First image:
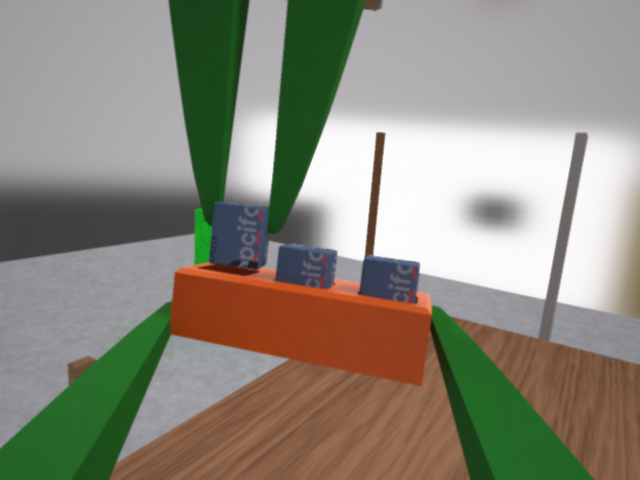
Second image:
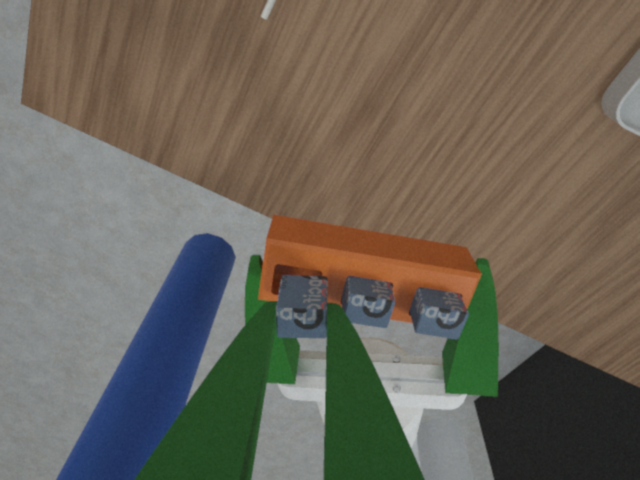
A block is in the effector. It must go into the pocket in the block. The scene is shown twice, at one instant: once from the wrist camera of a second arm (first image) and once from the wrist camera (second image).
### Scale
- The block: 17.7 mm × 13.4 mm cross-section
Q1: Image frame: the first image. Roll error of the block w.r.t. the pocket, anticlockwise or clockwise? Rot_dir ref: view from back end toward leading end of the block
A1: anticlockwise
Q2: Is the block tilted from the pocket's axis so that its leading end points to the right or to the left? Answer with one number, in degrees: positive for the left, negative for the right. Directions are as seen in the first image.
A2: 0
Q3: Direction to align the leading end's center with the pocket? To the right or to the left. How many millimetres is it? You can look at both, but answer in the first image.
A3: 3.0 mm left
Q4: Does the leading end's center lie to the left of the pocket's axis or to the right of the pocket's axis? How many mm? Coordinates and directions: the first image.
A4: 3.0 mm right
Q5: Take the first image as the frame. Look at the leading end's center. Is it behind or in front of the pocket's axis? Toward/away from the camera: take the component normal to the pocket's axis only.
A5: in front
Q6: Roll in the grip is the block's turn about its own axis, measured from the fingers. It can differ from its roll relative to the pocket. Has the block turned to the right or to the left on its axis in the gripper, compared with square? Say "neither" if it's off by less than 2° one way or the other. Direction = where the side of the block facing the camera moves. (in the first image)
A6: neither
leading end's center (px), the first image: (238, 264)
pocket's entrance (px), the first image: (229, 269)
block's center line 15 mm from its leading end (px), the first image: (242, 222)
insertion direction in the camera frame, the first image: [-0.12, 0.99, 0.07]
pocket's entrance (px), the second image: (296, 282)
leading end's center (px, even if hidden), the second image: (304, 289)
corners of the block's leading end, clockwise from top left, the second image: (283, 275), (326, 276), (325, 302), (283, 301)
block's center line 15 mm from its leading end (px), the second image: (302, 313)
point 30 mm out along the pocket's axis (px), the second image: (289, 332)
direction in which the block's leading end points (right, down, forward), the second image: [0.02, -0.49, 0.87]
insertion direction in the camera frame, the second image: [0.03, -0.47, 0.88]
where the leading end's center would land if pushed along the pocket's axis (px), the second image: (304, 285)
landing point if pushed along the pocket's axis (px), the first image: (237, 271)
